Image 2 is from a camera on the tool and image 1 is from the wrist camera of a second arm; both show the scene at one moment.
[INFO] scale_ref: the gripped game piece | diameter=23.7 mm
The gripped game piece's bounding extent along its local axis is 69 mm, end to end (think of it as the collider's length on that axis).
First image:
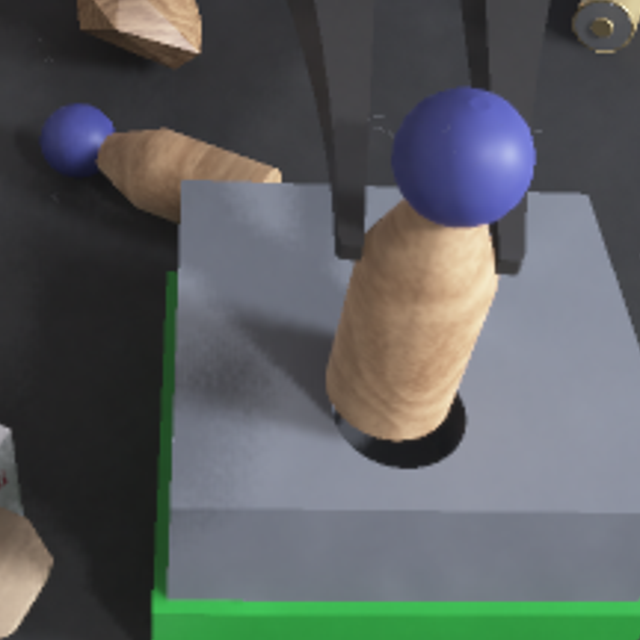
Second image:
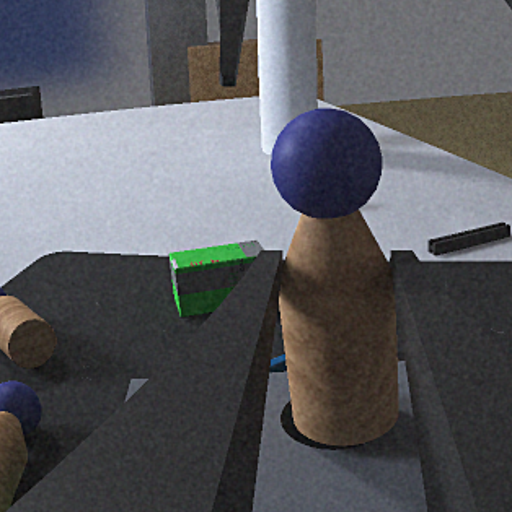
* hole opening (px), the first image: (398, 410)
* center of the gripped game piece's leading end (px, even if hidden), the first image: (387, 387)
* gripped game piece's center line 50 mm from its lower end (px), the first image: (449, 197)
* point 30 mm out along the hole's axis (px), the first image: (427, 305)
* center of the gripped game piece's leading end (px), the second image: (346, 414)
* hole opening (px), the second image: (335, 415)
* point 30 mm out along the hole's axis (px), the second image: (331, 301)
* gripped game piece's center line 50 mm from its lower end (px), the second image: (329, 204)
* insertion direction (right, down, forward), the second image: [0.03, 0.97, 0.25]
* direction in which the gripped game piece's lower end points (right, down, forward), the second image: [0.07, 0.97, 0.25]
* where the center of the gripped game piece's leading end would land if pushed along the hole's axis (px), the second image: (346, 422)
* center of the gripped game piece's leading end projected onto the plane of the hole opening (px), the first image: (385, 395)

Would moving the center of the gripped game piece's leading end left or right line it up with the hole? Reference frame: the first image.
right

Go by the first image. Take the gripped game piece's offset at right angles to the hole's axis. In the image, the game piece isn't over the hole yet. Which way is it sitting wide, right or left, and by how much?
Left, 3.0 mm

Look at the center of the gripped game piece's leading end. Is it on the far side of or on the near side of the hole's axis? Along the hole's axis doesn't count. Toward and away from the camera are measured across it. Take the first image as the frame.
far side

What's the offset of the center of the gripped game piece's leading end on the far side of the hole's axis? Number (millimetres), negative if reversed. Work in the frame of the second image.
-3.0

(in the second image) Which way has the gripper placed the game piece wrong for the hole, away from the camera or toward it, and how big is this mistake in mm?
Toward the camera, 3.0 mm.
